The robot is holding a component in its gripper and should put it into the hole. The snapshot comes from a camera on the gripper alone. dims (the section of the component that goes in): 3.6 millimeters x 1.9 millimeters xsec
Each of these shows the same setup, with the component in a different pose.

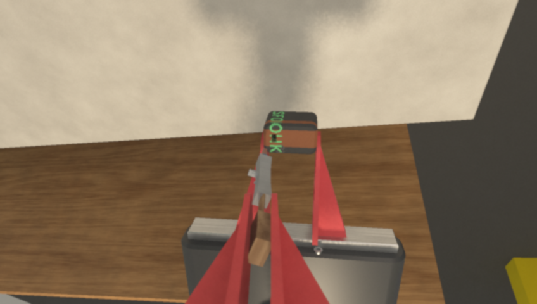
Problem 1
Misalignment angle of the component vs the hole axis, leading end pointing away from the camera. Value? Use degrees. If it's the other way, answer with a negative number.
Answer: +2

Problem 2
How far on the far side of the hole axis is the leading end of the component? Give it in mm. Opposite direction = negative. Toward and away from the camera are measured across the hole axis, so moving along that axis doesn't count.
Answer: +6

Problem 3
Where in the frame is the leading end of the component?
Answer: (264, 151)

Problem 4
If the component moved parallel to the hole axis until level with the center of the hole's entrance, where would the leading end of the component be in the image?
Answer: (265, 146)

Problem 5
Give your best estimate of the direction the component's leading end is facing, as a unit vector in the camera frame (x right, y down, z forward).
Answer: [0.01, -0.43, 0.90]

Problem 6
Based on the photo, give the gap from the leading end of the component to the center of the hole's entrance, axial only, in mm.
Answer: 6

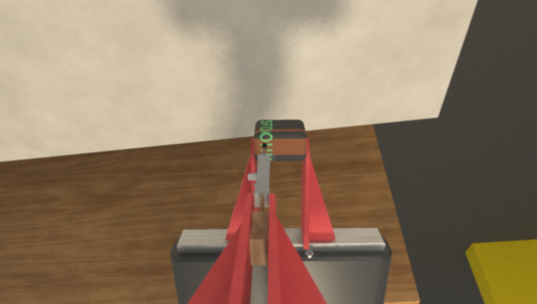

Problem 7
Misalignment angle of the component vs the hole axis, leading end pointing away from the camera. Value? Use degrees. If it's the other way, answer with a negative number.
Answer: 0

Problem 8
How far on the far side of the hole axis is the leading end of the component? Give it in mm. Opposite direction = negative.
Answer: 0

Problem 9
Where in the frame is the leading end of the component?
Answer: (264, 151)

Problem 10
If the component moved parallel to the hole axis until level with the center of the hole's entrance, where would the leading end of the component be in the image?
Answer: (264, 147)

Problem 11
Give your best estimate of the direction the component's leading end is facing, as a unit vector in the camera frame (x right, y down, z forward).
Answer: [0.01, -0.43, 0.90]

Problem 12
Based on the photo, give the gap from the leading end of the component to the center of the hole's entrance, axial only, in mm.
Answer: 5

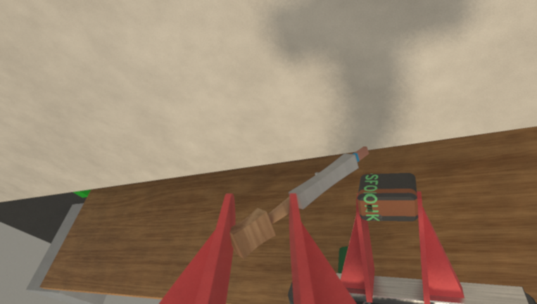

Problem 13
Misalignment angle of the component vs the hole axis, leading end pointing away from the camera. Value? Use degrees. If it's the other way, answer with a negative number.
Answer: -8

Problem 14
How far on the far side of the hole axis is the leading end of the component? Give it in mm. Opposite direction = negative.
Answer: -32

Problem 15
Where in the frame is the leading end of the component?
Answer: (366, 149)

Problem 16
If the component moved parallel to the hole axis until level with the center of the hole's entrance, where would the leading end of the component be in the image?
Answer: (366, 148)

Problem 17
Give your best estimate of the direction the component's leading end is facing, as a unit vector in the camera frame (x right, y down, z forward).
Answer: [0.76, -0.45, 0.48]

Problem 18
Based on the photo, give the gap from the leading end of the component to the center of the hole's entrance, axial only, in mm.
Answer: 2

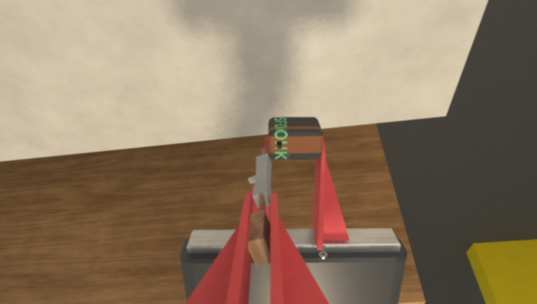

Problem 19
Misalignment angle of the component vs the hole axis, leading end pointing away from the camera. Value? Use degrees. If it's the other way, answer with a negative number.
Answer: 0

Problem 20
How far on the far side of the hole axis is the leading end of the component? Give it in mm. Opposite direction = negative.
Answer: +3

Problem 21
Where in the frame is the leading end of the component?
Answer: (264, 151)

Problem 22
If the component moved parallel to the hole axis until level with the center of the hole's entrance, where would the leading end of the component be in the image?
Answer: (264, 150)

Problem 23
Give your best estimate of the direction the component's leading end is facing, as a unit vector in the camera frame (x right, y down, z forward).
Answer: [0.01, -0.43, 0.90]

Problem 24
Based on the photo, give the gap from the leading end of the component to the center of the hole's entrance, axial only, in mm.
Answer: 1

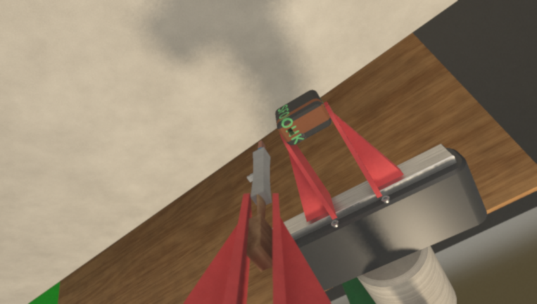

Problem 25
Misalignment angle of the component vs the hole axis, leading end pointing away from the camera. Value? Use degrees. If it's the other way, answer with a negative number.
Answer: -1

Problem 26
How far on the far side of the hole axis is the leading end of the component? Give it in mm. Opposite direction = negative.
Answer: -3

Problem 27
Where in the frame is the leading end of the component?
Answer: (261, 143)

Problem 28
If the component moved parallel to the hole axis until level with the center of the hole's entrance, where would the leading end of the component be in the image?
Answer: (261, 129)

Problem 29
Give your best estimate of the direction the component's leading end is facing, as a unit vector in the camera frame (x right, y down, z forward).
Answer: [-0.01, -0.52, 0.86]

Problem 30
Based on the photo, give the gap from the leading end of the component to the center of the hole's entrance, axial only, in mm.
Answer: 16

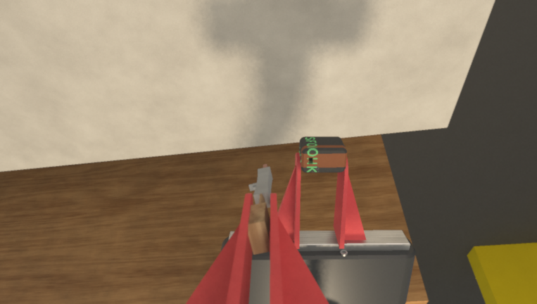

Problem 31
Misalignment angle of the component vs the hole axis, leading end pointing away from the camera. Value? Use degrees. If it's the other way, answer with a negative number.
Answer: +11

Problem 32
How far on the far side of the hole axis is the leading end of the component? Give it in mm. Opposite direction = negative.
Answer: -14

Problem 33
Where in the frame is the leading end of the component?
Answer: (265, 167)

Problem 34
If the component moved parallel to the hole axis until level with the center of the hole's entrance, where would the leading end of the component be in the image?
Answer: (266, 143)

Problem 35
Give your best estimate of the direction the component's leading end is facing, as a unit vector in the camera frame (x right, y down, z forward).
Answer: [0.02, -0.25, 0.97]

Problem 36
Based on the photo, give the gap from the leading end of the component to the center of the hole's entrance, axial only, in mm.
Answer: 29

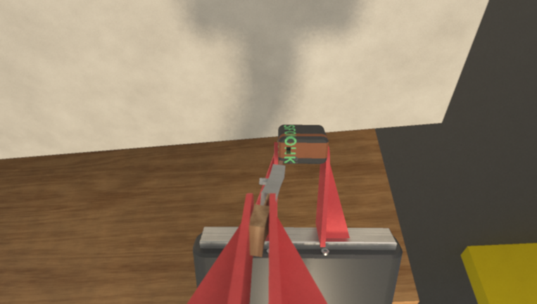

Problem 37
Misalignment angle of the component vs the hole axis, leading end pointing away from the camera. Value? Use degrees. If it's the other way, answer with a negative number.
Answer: +9

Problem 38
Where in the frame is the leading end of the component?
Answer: (281, 164)

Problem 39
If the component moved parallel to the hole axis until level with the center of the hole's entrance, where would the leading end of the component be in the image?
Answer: (280, 150)

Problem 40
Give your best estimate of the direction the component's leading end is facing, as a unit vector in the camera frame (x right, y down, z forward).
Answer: [0.15, -0.29, 0.94]

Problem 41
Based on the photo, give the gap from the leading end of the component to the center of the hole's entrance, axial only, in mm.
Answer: 15

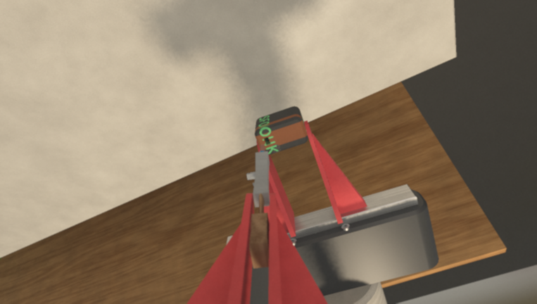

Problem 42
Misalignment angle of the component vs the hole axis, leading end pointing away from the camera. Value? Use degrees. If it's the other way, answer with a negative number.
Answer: -3

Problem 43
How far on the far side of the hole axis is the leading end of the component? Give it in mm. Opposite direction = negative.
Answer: -4

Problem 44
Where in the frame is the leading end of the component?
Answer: (262, 147)

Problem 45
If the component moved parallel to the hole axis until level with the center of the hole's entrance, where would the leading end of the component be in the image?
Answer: (263, 134)

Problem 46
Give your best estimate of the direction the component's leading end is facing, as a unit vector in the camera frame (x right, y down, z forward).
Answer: [-0.01, -0.47, 0.88]

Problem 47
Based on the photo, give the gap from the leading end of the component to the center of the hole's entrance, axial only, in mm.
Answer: 17
